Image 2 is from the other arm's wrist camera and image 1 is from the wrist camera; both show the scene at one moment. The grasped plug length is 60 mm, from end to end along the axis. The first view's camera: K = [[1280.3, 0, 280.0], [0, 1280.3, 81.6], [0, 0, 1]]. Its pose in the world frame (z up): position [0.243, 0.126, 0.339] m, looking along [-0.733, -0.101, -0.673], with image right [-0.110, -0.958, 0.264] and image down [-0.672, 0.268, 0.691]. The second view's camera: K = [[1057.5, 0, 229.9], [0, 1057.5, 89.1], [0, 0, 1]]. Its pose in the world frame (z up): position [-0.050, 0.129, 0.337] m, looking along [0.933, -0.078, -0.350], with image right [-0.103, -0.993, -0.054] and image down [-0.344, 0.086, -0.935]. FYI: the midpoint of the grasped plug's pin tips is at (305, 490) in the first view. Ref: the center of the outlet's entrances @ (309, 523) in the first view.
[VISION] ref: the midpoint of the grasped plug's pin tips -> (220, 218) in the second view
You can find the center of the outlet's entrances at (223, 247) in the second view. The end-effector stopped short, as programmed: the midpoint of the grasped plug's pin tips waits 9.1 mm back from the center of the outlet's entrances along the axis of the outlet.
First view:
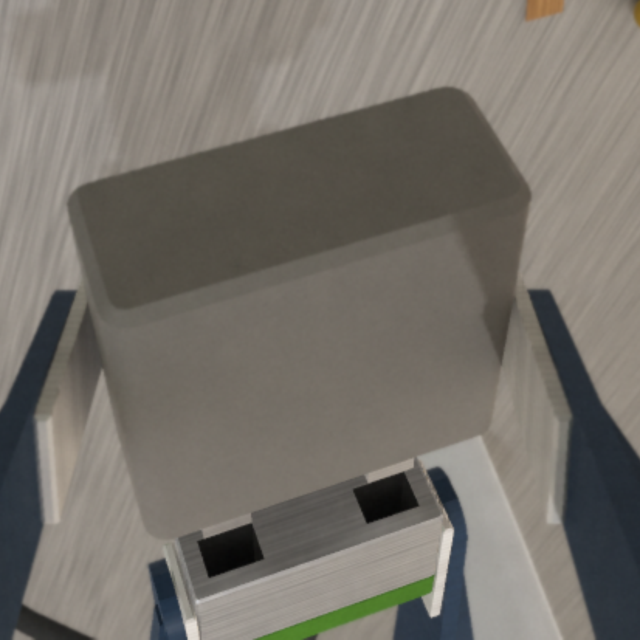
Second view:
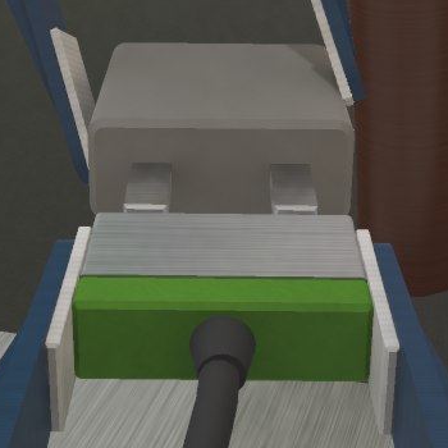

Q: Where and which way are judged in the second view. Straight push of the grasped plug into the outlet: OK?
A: Yes. It's lined up and straight, so slide it straight in.
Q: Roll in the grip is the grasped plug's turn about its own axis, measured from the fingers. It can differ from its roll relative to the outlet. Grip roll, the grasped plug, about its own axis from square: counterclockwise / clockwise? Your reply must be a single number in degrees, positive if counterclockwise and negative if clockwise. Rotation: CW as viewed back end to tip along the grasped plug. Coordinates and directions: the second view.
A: 19.6
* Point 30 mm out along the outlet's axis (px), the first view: (308, 403)
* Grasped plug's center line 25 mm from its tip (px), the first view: (302, 385)
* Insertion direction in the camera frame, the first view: [0.02, 0.71, 0.71]
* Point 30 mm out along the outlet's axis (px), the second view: (224, 161)
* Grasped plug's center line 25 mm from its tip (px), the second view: (220, 152)
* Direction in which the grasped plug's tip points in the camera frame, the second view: [0.01, 0.33, -0.94]
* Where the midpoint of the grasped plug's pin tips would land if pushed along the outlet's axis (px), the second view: (220, 248)
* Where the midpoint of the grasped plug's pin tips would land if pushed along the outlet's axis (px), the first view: (305, 523)
